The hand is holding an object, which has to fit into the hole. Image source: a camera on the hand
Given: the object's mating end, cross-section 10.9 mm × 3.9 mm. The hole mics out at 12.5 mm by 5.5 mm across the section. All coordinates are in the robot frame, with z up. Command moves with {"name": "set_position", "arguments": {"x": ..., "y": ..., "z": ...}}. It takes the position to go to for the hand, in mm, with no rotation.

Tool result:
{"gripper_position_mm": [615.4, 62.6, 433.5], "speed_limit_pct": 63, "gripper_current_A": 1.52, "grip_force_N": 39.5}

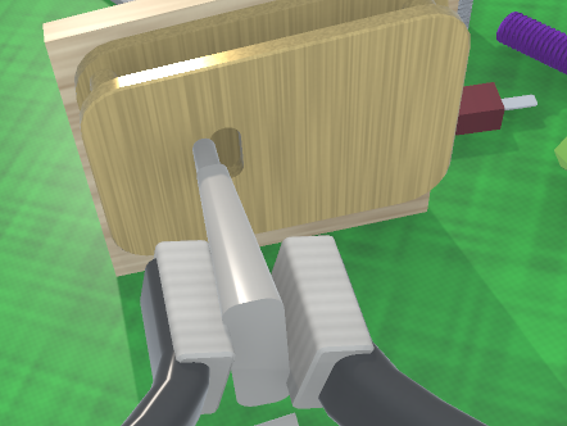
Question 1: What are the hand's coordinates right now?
[615.4, 62.6, 433.5]
